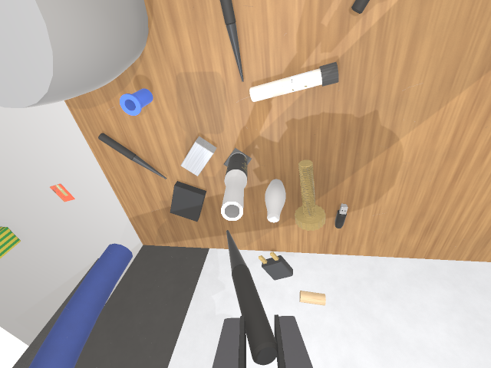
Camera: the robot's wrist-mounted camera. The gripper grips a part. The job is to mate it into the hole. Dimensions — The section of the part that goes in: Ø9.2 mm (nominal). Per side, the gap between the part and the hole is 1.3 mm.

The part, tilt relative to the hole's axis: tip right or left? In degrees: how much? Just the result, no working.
11.5° left
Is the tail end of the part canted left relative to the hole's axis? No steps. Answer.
no
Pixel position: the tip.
[227, 231]
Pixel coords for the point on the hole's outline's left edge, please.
[224, 210]
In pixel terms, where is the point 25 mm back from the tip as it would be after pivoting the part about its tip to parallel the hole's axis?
[224, 253]
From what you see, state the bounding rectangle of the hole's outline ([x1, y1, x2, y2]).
[224, 204, 239, 218]
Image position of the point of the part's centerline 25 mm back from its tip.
[233, 248]
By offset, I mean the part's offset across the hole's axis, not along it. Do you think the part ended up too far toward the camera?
No
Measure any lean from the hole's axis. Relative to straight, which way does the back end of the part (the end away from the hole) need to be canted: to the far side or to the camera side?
Far side
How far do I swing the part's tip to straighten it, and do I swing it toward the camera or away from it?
9.2°, toward the camera
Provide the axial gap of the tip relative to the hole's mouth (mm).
11
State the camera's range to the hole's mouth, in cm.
18.1 cm
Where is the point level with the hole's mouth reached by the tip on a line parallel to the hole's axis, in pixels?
[228, 223]
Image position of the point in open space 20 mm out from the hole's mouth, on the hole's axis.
[230, 226]
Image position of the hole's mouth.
[232, 211]
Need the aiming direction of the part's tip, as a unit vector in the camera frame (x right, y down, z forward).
[-0.22, -0.25, 0.94]
